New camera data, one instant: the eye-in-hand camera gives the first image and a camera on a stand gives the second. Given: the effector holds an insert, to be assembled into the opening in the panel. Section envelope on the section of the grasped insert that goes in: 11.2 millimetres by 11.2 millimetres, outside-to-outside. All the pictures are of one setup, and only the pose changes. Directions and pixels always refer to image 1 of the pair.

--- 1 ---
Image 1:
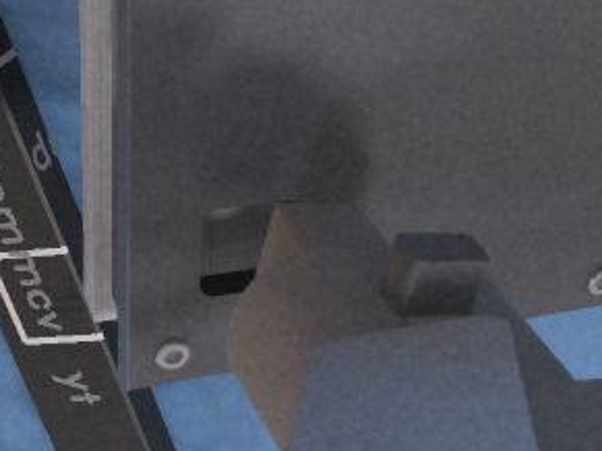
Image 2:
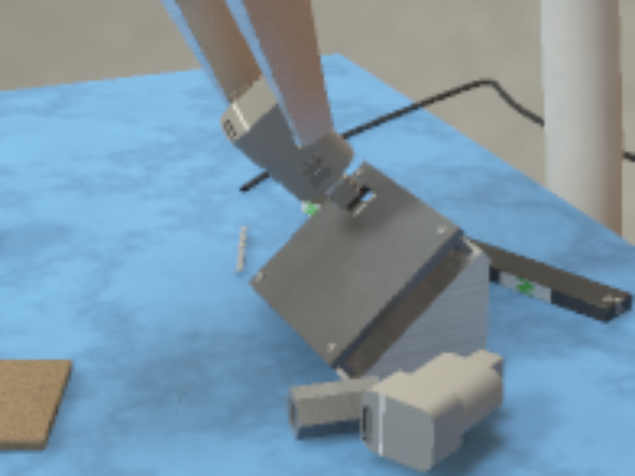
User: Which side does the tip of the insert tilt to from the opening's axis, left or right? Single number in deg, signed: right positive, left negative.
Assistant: -2

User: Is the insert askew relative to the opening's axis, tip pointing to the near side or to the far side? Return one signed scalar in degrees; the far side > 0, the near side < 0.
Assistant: -1

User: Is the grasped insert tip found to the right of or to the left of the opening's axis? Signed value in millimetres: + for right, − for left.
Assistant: 6

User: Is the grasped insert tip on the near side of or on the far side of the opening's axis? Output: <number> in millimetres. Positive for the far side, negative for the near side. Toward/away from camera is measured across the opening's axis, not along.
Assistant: -5
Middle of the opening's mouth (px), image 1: (252, 248)
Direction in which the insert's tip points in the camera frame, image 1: [-0.49, -0.53, 0.69]

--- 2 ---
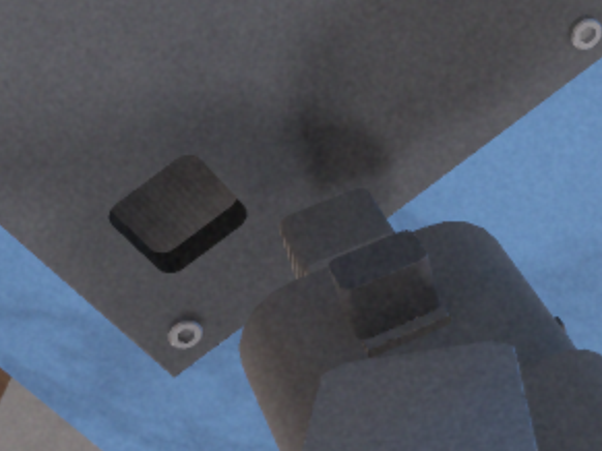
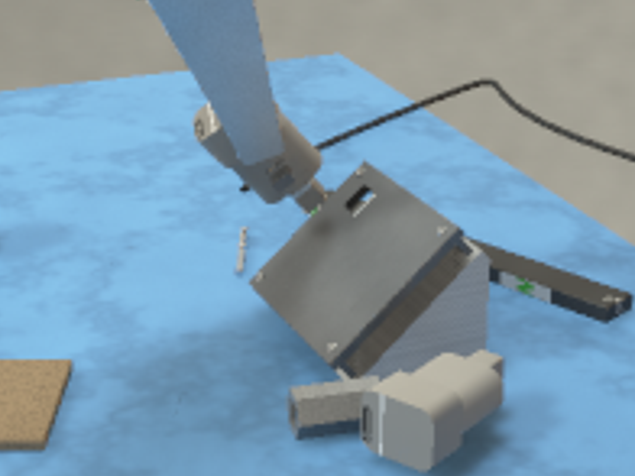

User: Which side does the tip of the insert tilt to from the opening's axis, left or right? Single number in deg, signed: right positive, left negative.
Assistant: 0

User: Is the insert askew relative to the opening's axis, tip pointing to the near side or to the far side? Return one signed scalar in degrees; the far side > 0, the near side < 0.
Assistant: -1

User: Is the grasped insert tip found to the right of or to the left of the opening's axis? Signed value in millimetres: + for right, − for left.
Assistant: 15

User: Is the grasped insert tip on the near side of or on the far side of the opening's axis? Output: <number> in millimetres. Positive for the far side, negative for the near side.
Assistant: 5
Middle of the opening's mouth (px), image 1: (179, 215)
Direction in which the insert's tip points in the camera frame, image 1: [-0.42, -0.55, 0.72]
